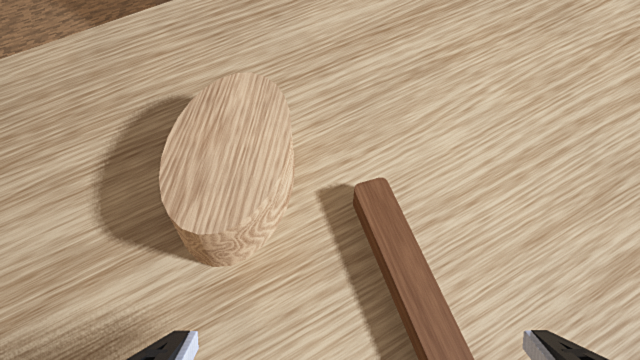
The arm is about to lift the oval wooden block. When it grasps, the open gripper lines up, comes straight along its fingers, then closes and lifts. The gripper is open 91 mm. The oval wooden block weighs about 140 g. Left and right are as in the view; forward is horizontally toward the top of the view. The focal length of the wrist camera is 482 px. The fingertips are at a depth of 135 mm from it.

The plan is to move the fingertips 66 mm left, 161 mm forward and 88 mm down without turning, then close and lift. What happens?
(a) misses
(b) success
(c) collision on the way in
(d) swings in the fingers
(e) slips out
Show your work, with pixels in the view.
Open fingertips: (160, 117) and (306, 116)
Their height above the table: 22 mm
Way in: clear.
The fingers overlap it by 26 mm from their tips.
Width at the pads: 65 mm
Once gripped, the pads press on it about 15° from head-on.
Weight: about 140 g
Center of mass: (233, 164)
The pads can hold that.
Answer: b
